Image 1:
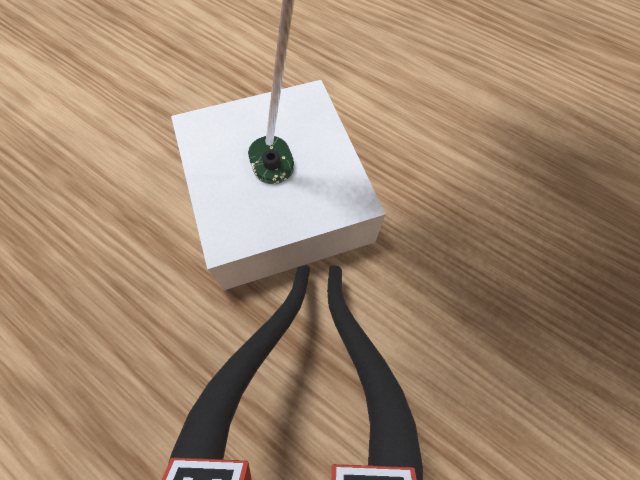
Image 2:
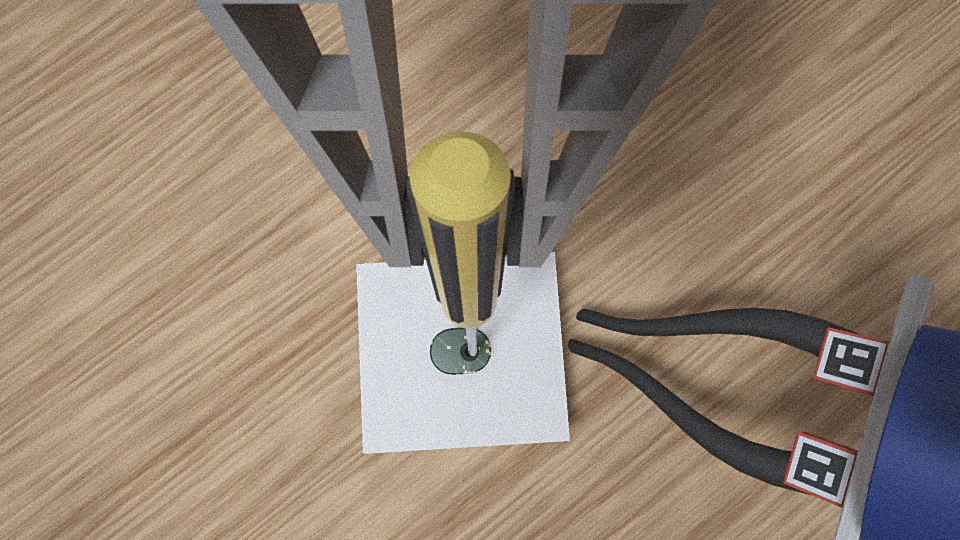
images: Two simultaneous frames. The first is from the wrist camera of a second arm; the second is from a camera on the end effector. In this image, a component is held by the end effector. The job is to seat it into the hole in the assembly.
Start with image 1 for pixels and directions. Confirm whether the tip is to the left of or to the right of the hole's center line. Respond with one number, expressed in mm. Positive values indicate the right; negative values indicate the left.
0

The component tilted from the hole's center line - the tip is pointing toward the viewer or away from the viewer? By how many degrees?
1 degree toward

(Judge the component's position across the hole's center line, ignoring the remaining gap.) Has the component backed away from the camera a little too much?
No

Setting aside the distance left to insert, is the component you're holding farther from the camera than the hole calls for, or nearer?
Nearer

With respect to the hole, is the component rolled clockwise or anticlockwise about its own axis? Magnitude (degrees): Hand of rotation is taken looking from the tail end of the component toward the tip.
Unclear from this view: probably between 29 degrees clockwise and 1 degree anticlockwise. I'd look again from closer, or from another side.

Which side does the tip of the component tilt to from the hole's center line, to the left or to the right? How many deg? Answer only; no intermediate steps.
12 degrees left

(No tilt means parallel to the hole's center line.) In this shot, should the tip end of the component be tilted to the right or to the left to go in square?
It should be tilted to the right.

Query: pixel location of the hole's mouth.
x=270, y=156

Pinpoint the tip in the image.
x=269, y=142

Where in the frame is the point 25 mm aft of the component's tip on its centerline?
x=275, y=93

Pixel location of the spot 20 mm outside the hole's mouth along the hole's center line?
x=265, y=123

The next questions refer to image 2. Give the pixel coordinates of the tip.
x=472, y=352

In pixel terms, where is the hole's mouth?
x=469, y=351

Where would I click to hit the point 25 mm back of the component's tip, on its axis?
x=471, y=338

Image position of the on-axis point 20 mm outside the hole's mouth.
x=467, y=353

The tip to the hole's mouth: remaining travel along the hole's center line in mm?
10 mm

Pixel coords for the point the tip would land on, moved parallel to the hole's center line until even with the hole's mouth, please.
x=473, y=351

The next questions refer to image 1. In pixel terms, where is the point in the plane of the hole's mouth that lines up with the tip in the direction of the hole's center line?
x=271, y=159
